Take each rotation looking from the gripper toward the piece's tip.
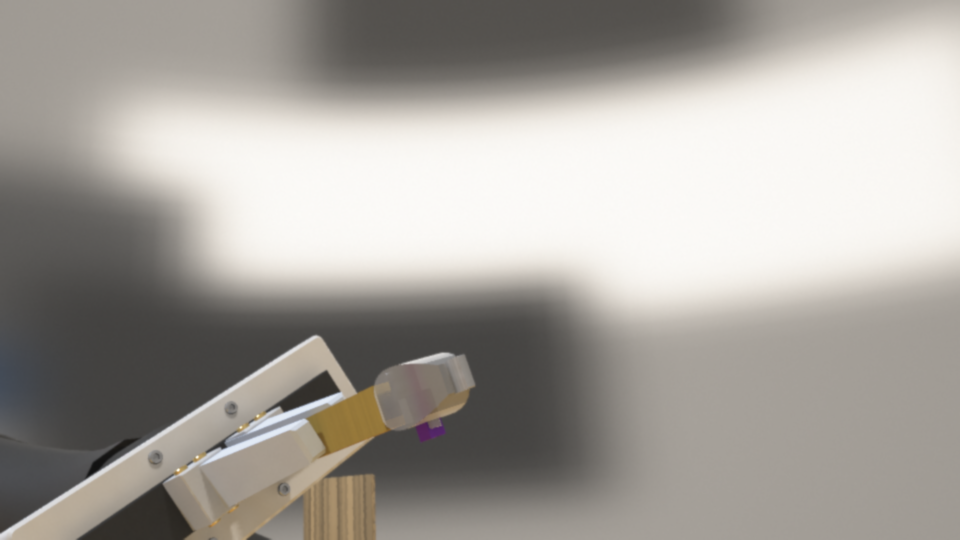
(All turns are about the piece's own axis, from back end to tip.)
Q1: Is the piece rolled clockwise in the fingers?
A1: no
